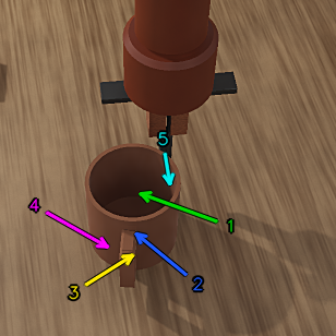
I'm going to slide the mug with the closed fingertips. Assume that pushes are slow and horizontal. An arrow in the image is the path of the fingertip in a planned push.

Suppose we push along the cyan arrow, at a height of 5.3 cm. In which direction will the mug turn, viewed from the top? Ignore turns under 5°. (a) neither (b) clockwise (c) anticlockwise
b
